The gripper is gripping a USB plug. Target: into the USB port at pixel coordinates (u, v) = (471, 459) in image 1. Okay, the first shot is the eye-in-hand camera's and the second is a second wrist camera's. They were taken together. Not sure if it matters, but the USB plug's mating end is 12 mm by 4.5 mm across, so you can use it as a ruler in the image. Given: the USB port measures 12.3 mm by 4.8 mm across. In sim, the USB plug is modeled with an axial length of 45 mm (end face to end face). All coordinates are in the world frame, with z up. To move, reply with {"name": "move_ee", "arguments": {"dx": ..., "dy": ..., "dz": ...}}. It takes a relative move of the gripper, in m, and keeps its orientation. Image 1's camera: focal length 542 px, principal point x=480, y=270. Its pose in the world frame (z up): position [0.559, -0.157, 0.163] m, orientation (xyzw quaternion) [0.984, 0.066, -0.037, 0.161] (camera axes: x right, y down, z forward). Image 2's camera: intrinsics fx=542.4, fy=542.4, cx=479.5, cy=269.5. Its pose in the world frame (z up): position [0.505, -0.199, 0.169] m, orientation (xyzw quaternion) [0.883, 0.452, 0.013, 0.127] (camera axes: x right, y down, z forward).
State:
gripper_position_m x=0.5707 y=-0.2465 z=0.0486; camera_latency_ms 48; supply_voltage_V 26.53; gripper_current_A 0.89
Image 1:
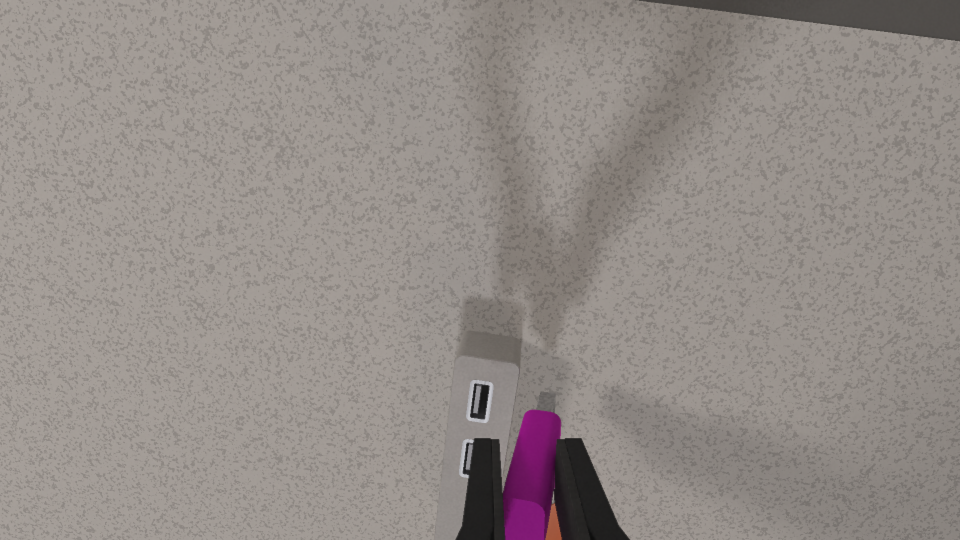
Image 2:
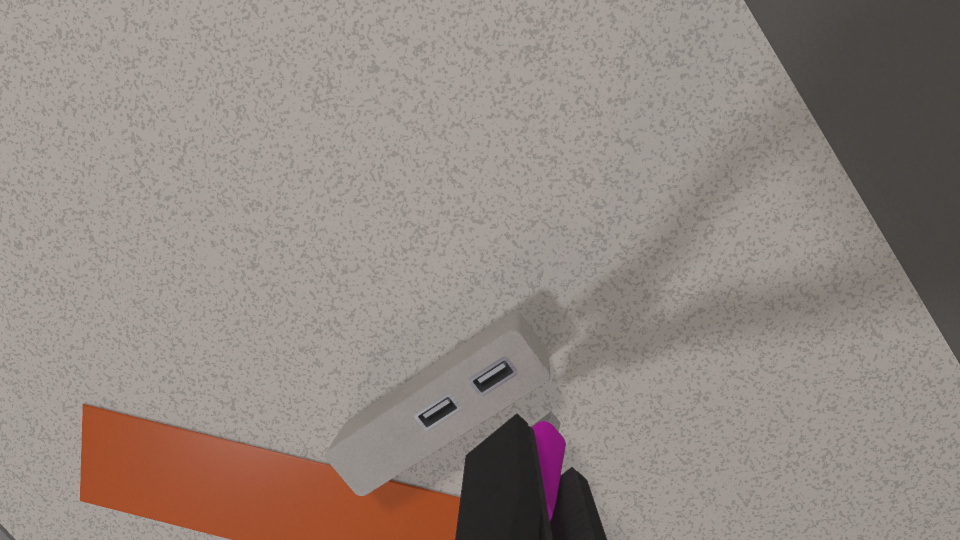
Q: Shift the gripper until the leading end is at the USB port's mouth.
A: {"name": "move_ee", "arguments": {"dx": -0.0203, "dy": -0.0249, "dz": -0.0037}}
